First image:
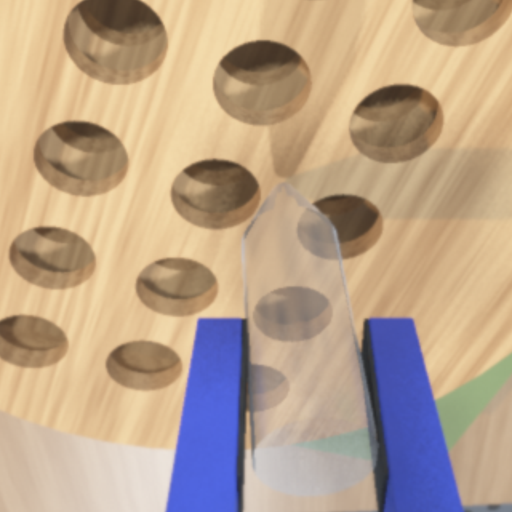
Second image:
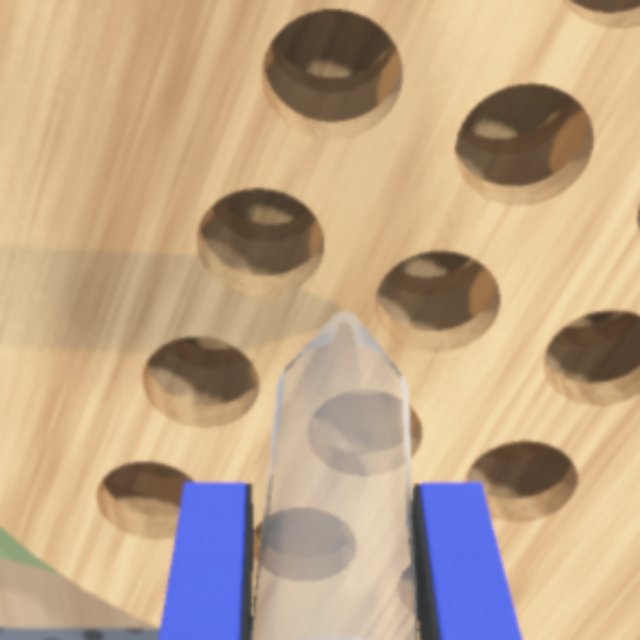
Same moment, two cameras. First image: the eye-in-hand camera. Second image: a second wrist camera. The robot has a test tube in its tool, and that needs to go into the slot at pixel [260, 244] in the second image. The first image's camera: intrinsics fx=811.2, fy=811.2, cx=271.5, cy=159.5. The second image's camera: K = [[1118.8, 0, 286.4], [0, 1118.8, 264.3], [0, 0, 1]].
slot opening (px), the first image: (340, 228)
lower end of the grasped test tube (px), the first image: (283, 191)
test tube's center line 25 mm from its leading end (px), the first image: (292, 269)
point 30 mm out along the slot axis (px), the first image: (356, 326)
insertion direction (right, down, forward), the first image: [-0.04, -0.59, 0.81]
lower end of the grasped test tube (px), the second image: (344, 323)
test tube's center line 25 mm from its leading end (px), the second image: (340, 431)
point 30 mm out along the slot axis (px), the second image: (247, 364)
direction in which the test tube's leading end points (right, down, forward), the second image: [0.06, -0.56, 0.82]
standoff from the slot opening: 2.5 mm
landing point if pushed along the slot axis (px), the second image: (344, 314)
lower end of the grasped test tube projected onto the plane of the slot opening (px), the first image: (282, 184)

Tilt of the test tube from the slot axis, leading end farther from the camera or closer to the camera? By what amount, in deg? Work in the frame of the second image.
1.0° closer

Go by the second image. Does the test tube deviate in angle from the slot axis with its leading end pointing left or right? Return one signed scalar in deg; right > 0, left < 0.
1.4

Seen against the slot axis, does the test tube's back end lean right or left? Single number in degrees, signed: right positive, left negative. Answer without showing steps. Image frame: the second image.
-1.4

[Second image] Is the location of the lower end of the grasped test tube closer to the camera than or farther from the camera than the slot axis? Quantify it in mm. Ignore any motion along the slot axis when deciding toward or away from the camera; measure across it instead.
12.7 mm farther
